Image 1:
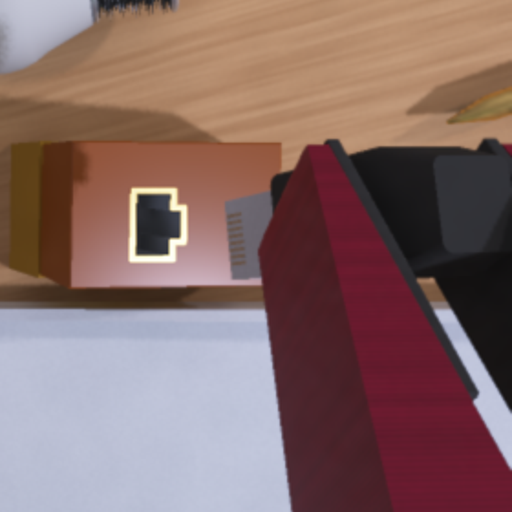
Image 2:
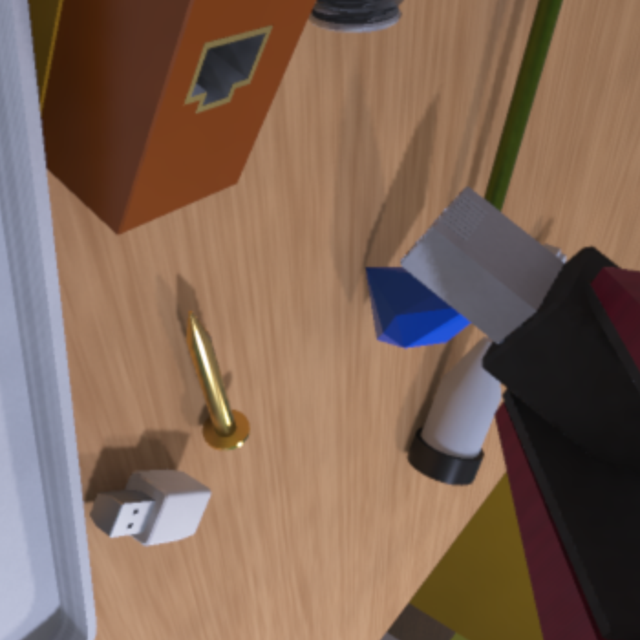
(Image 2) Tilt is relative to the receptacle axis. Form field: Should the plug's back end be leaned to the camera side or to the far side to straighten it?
The back end should be leaned 13° to the camera side.
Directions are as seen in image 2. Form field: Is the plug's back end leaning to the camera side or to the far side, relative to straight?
The back end leans 13° to the far side.
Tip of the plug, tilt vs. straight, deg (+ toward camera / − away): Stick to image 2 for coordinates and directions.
13°
